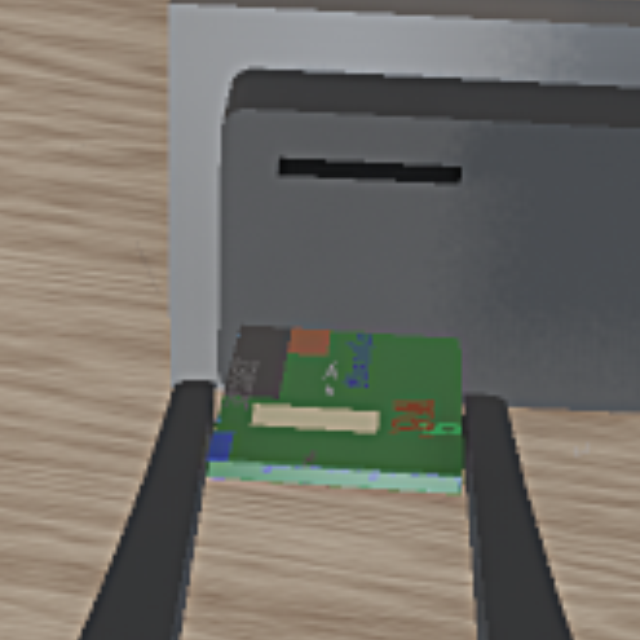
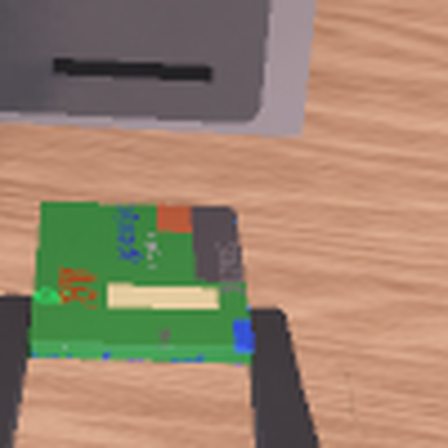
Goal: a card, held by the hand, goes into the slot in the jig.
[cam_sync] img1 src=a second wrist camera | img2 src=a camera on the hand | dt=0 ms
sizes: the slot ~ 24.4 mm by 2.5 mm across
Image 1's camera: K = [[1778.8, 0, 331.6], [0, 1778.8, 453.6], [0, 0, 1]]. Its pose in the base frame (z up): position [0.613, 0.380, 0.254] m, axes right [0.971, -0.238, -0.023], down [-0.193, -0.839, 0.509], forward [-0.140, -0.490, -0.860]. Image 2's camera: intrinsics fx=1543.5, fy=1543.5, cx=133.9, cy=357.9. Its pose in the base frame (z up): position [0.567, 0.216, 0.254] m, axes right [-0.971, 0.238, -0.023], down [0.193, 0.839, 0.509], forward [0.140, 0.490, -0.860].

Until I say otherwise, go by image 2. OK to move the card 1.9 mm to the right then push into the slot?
Not yet. That move goes the wrong way. Swing the card's tail end 3° nearer to the camera, pivoting on its leading end. Shift the card 1.9 mm to the left. Then push it straight in.

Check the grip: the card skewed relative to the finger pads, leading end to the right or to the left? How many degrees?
left, 2°
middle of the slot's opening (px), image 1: (369, 171)
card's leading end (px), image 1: (349, 339)
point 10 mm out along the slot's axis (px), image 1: (369, 200)
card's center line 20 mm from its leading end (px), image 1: (340, 420)
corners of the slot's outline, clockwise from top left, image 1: (278, 157), (461, 166), (460, 184), (277, 175)
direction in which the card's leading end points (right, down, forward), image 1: [0.05, -0.46, 0.89]
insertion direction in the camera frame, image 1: [0.02, -0.51, 0.86]
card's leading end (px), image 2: (138, 210)
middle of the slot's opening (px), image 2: (132, 70)
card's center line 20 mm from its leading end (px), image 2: (140, 295)
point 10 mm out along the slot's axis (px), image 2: (131, 94)
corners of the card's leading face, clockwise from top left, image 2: (41, 199), (235, 206), (234, 221), (41, 215)
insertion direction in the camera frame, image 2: [0.02, -0.51, 0.86]
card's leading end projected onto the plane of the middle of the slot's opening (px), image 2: (145, 70)
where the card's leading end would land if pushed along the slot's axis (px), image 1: (355, 170)
